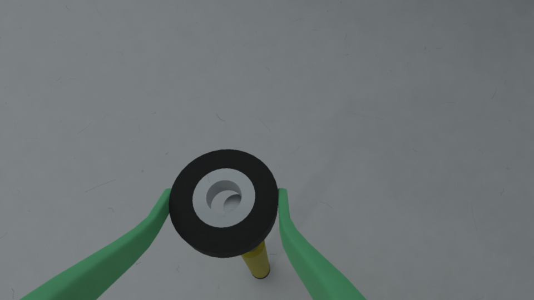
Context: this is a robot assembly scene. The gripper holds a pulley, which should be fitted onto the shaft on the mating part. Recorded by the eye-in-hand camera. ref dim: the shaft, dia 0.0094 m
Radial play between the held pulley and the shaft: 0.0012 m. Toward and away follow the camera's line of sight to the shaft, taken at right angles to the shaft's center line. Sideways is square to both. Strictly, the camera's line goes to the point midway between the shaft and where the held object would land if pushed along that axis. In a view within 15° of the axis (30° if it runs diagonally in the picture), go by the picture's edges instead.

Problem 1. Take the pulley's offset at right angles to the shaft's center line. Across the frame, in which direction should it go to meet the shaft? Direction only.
right

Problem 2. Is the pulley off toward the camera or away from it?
away

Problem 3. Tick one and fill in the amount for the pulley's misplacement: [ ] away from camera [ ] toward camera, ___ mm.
Away from camera, 1.4 mm
